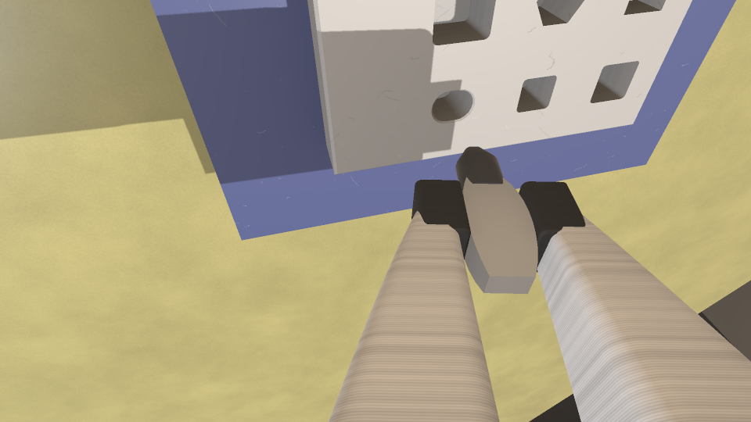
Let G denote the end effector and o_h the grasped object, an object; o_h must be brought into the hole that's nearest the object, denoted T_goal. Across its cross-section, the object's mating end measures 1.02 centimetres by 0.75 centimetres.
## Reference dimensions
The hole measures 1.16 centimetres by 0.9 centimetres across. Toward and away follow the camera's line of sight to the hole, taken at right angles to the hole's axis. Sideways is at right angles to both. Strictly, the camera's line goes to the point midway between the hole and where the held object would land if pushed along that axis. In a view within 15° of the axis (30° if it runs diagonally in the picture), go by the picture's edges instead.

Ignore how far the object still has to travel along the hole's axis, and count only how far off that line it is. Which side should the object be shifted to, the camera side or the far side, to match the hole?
The camera side, 3.4 mm.

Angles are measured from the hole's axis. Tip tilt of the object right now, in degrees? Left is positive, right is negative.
-12°

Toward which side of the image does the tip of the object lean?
Right

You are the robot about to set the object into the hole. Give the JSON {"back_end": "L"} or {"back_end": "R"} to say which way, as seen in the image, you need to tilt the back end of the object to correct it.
{"back_end": "R"}

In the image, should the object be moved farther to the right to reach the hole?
Yes

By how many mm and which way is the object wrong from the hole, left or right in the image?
2.7 mm left

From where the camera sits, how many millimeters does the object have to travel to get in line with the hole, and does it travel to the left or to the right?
2.7 mm, to the right
